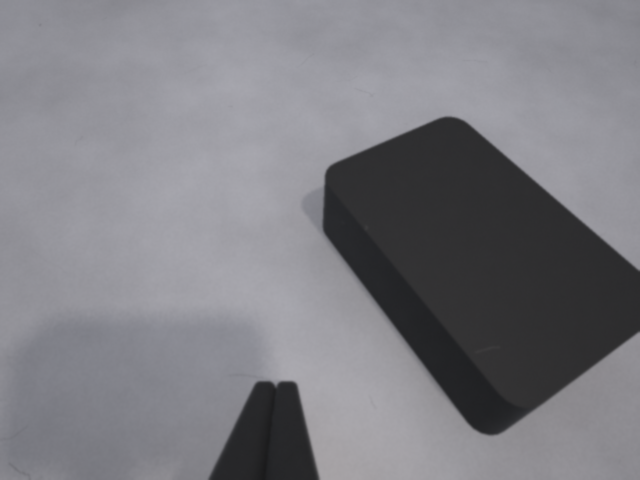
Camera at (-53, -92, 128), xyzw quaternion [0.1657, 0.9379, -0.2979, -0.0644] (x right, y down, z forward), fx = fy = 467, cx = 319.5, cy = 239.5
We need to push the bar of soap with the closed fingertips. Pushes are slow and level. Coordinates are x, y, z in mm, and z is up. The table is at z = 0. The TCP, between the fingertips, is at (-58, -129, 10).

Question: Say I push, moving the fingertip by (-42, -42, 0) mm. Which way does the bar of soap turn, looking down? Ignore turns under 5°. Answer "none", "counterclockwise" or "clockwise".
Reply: clockwise

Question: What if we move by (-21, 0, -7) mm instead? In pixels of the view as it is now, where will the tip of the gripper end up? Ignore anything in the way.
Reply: (350, 375)

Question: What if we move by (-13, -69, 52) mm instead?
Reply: (233, 42)
